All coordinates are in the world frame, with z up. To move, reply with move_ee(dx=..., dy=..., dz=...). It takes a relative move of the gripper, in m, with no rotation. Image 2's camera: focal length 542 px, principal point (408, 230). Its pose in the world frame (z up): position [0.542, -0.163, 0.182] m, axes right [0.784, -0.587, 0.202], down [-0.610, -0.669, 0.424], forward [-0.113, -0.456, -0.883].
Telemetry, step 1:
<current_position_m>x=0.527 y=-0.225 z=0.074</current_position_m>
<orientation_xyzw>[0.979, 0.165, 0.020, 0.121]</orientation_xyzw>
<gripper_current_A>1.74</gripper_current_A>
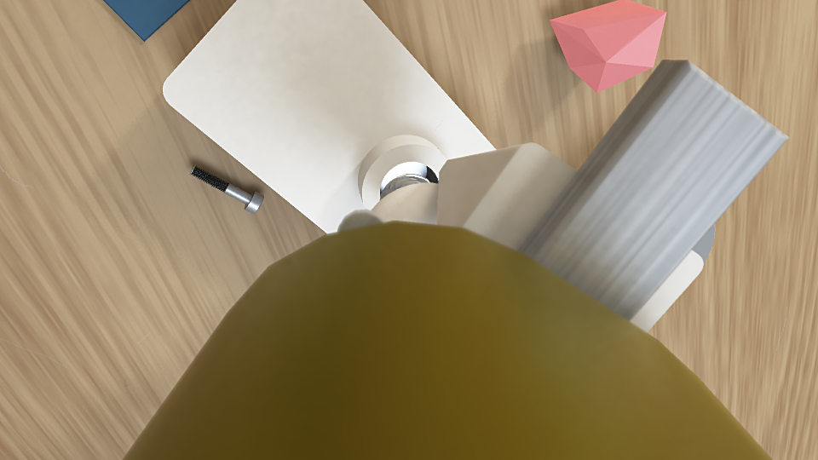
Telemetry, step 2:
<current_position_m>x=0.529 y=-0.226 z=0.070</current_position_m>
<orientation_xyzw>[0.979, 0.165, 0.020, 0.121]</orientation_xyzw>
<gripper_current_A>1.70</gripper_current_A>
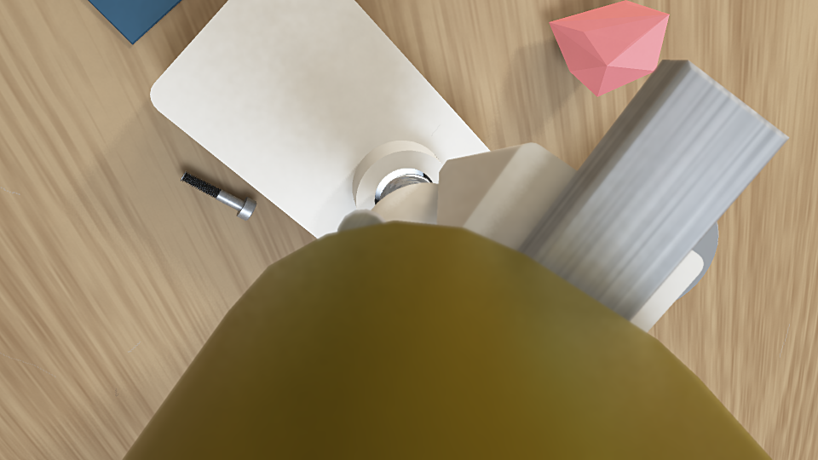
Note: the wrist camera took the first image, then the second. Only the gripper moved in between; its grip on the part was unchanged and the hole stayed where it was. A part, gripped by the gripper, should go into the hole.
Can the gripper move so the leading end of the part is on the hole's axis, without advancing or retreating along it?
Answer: move_ee(dx=-0.001, dy=-0.001, dz=0.000)
